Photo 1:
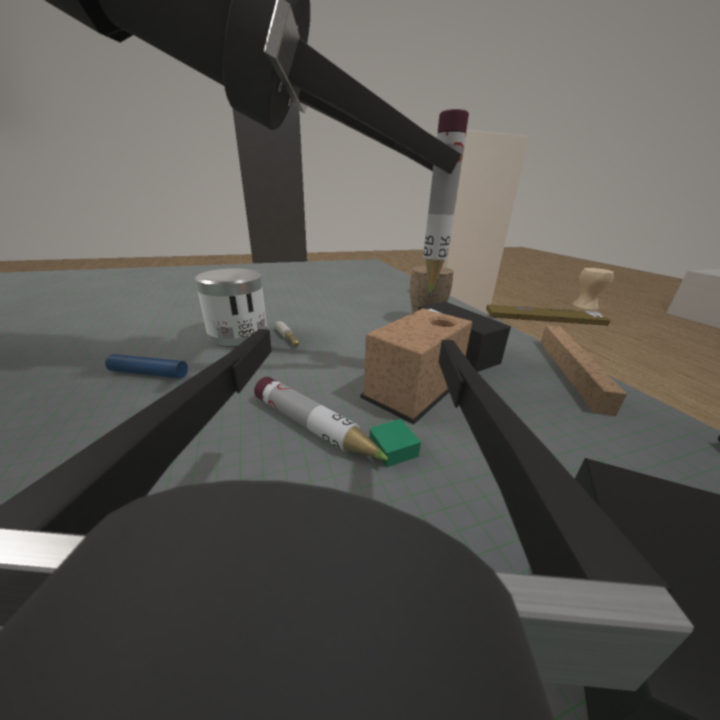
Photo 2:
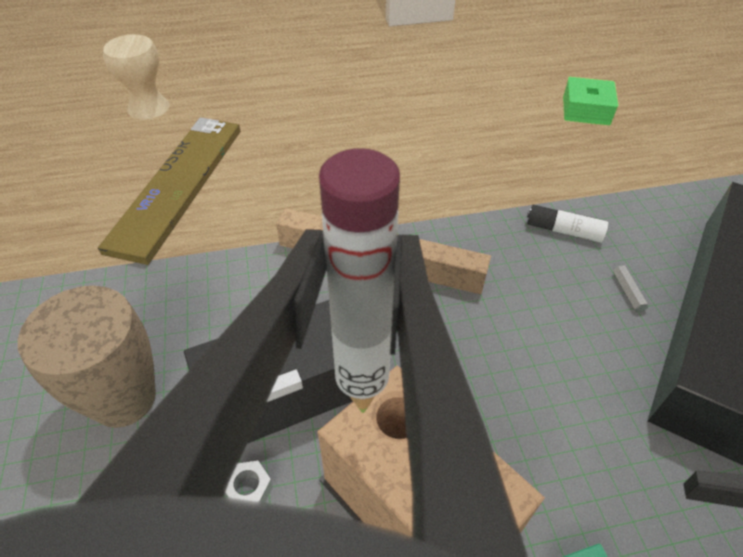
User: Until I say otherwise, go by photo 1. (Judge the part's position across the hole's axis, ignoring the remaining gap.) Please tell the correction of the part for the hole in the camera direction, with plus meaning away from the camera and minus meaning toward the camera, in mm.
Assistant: -11.0 mm
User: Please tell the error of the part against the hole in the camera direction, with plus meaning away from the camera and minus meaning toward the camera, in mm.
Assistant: +11.0 mm
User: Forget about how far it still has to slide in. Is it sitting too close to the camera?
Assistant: No
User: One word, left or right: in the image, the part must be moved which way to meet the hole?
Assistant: right
